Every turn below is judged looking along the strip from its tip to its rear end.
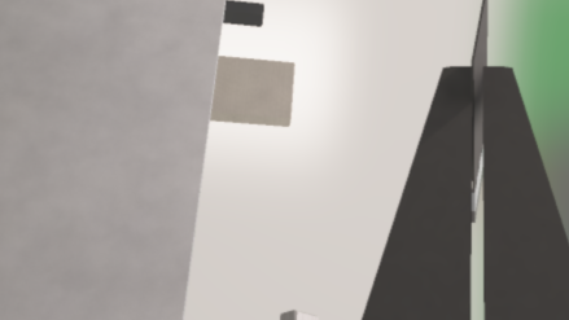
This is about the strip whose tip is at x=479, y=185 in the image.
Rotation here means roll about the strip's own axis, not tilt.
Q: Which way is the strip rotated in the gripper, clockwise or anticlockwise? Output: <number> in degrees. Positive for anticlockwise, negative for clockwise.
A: 8

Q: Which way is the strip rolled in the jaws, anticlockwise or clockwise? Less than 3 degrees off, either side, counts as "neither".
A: Anticlockwise
